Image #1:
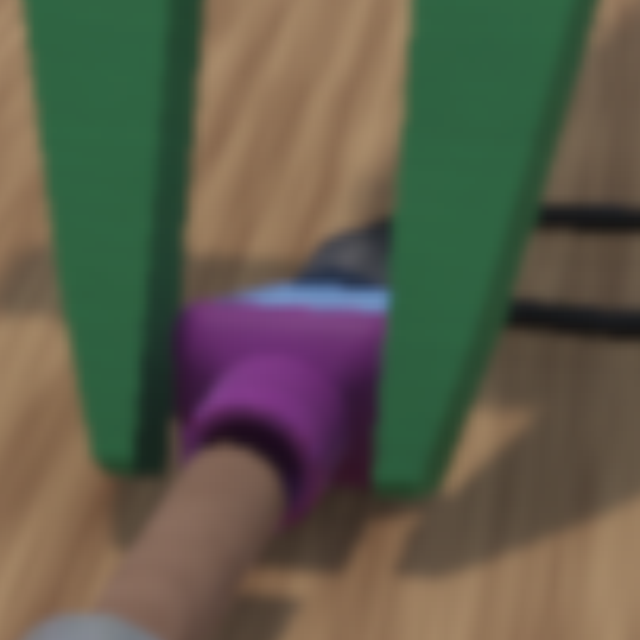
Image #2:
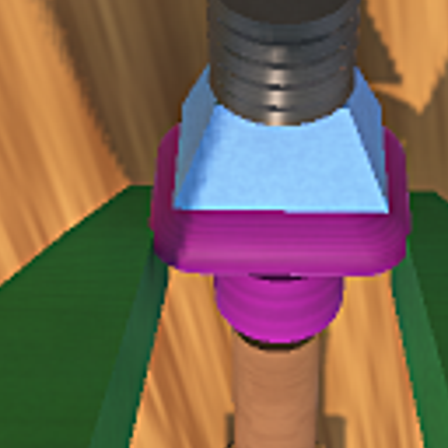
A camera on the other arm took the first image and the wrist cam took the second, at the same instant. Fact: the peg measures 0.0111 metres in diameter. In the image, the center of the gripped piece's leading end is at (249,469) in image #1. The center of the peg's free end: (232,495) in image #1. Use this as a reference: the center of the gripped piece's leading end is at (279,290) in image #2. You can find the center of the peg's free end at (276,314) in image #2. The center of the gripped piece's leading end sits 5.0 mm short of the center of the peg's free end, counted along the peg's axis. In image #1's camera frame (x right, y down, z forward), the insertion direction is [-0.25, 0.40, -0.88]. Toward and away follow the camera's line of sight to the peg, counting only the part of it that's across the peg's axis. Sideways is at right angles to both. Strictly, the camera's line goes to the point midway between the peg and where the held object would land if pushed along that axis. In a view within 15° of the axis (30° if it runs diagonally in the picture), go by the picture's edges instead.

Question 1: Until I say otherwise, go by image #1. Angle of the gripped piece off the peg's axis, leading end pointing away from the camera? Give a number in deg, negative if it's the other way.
0
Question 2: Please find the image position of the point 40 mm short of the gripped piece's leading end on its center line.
(352,305)
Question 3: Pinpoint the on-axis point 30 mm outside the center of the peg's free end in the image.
(314,366)
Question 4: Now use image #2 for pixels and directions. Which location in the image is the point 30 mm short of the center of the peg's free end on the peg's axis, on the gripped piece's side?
(278,139)
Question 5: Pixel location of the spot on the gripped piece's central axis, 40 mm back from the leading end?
(282,33)
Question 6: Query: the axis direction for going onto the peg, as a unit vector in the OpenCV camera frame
[0.00, 0.76, 0.65]
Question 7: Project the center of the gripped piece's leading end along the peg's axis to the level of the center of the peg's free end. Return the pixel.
(278,317)
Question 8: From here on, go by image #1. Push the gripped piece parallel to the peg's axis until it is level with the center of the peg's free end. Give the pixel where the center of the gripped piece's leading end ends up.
(234,492)
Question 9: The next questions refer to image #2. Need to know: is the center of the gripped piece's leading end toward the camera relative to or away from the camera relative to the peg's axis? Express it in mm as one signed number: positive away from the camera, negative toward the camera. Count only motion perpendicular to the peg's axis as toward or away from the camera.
0
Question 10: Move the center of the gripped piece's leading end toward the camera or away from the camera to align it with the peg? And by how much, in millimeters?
0 mm
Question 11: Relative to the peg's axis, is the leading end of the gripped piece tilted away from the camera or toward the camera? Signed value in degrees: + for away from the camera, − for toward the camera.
0
